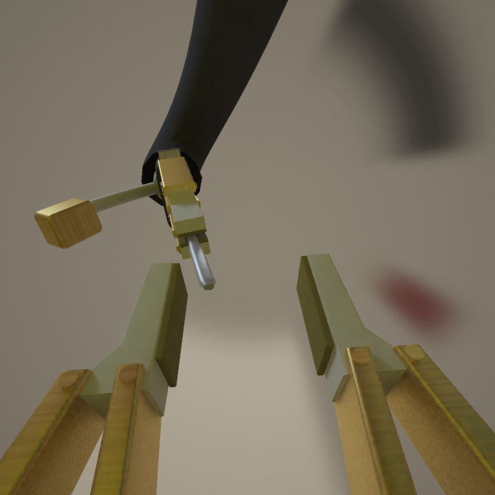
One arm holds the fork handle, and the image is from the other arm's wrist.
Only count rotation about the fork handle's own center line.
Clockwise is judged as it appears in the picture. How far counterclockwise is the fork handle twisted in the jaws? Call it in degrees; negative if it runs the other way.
-14
